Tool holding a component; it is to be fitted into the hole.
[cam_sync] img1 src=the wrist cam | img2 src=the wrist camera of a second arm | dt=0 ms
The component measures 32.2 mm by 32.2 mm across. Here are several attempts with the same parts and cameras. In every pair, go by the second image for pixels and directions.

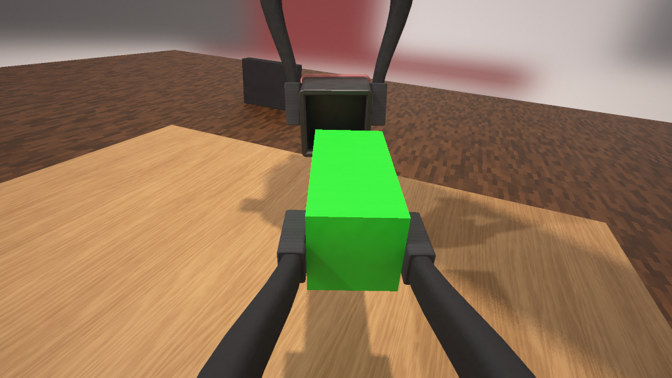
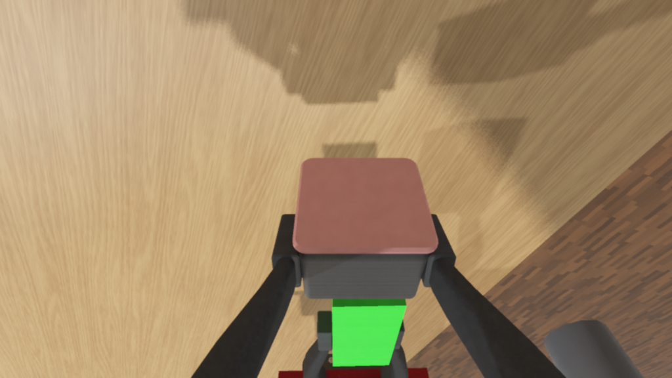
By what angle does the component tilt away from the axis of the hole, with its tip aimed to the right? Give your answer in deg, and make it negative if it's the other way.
0
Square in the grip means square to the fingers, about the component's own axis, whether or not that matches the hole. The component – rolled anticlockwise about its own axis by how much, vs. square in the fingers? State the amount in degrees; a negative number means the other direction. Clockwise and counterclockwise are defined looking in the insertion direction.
0
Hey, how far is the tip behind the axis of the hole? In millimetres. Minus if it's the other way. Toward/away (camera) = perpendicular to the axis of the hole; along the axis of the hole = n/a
9
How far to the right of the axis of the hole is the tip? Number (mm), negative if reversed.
5
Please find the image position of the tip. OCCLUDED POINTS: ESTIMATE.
(366, 274)
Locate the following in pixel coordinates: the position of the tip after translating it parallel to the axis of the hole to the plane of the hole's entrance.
(370, 236)

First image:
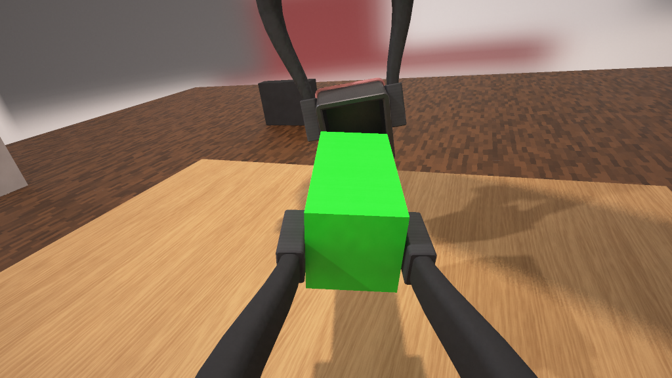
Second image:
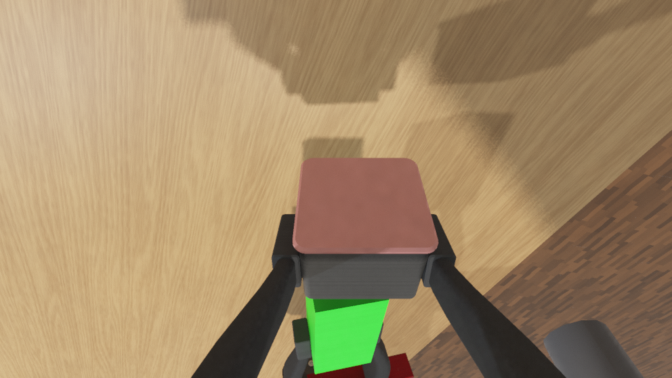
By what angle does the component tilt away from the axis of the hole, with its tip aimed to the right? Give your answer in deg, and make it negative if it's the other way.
2
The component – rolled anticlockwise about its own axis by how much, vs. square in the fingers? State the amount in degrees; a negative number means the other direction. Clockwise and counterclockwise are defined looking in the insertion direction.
0
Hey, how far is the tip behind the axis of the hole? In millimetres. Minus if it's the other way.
5
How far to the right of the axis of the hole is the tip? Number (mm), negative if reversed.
-5
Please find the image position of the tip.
(344, 273)
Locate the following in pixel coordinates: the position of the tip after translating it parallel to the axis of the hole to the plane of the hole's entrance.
(345, 241)

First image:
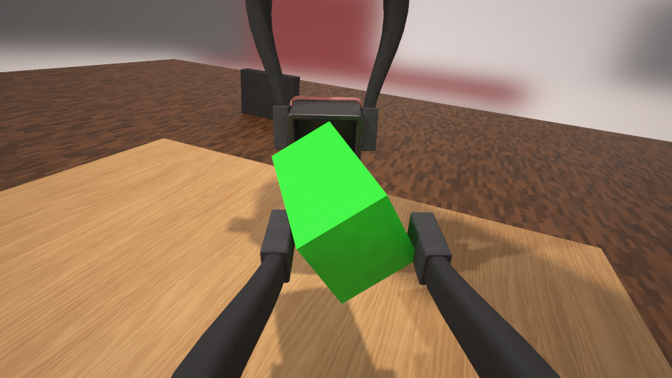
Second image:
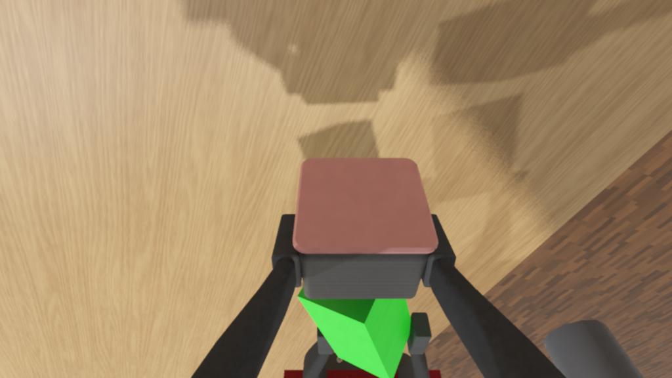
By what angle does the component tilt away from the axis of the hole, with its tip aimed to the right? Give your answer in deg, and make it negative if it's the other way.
-15
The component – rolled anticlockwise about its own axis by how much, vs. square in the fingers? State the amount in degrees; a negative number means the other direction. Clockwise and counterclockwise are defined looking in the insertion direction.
29
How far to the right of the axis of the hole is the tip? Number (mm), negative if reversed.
-4
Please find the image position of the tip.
(346, 275)
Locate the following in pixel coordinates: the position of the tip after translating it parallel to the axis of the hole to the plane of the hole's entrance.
(347, 252)
